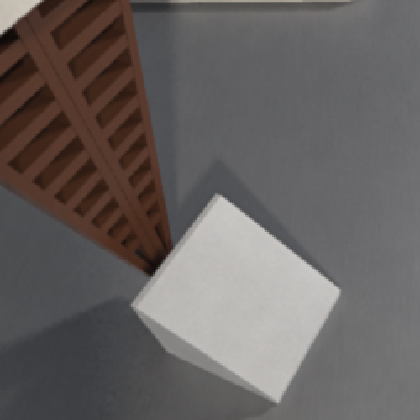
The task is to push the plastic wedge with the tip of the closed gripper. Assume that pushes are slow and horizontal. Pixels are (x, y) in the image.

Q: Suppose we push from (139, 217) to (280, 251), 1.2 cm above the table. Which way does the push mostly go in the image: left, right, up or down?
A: right

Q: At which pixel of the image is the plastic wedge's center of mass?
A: (234, 299)

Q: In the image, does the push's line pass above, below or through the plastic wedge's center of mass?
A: Above it

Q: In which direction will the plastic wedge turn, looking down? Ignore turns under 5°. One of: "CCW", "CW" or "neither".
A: CW
